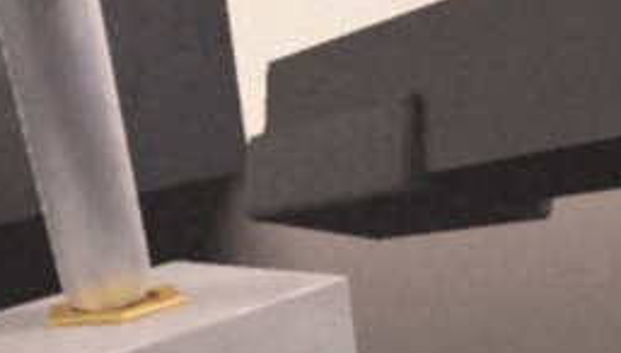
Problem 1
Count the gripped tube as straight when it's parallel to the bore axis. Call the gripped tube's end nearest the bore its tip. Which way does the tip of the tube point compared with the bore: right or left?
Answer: Right
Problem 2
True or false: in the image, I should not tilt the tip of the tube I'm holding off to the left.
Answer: False
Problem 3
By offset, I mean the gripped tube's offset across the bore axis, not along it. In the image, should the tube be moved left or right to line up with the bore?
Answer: Right
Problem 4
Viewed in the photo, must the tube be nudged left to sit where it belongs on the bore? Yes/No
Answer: No
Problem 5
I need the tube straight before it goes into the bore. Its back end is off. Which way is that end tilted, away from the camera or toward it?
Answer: Toward the camera.
